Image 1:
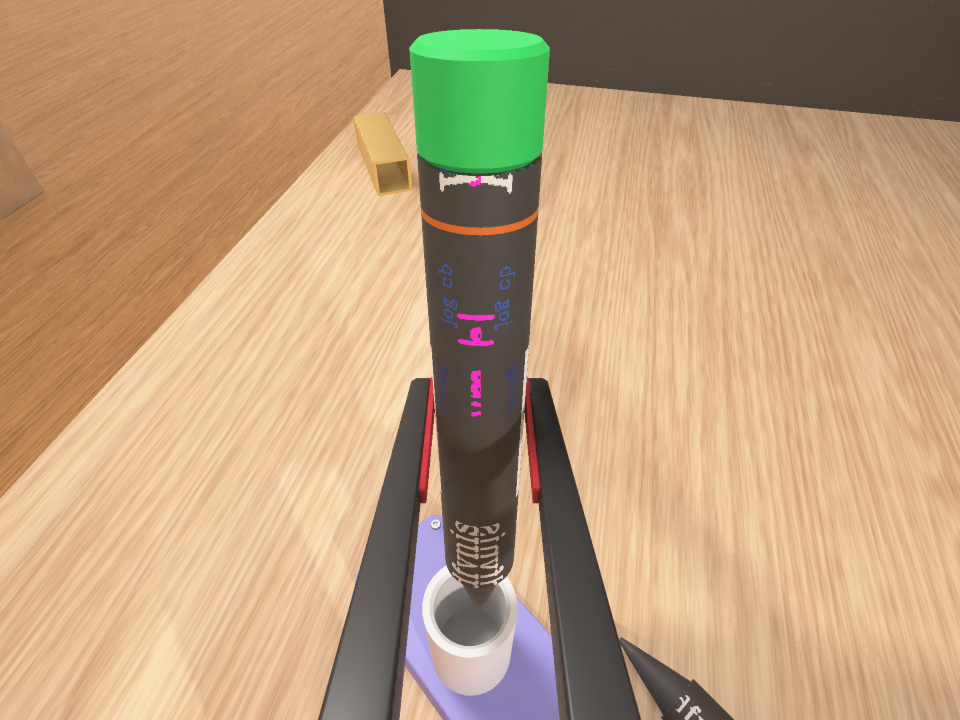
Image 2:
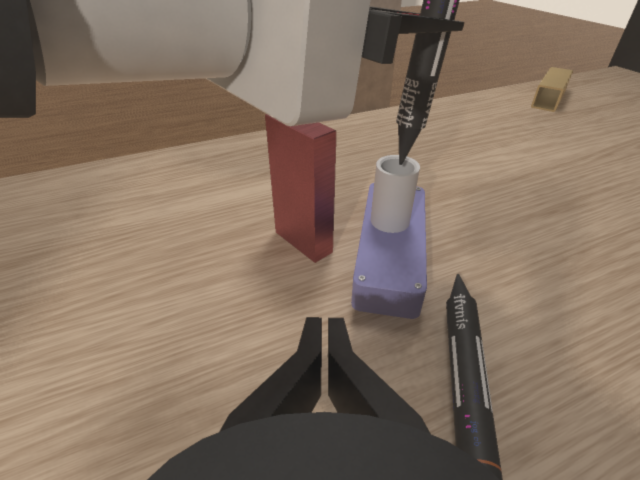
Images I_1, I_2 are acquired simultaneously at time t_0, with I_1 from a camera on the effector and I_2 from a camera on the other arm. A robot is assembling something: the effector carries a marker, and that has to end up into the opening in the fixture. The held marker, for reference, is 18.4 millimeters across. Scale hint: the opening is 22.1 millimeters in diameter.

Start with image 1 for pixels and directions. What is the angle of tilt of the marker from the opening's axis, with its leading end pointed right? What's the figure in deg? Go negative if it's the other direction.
0

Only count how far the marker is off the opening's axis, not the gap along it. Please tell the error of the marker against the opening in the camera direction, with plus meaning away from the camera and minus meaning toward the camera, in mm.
-1.1 mm

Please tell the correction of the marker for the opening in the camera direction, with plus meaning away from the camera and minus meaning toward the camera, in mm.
+1.1 mm
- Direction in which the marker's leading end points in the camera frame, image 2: [-0.11, 0.82, 0.56]
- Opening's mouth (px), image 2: [398, 165]
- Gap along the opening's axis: 2.2 mm
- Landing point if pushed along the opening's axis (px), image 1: [479, 609]
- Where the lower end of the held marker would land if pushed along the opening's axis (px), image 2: [400, 167]

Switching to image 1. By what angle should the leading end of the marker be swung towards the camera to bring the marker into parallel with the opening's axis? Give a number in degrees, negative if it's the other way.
-8

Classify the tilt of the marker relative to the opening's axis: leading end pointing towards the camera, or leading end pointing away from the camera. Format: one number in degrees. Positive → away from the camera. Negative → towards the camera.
-8

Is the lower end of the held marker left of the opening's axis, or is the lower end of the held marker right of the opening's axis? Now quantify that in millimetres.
2.9 mm right

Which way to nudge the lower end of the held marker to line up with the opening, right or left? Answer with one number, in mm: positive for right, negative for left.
-2.9
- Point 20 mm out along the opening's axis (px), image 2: [402, 136]
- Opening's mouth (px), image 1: [469, 605]
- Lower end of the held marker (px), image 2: [400, 164]
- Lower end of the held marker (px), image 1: [479, 606]
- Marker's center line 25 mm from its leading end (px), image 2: [409, 126]
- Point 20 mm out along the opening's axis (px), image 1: [469, 579]
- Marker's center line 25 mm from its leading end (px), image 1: [479, 559]
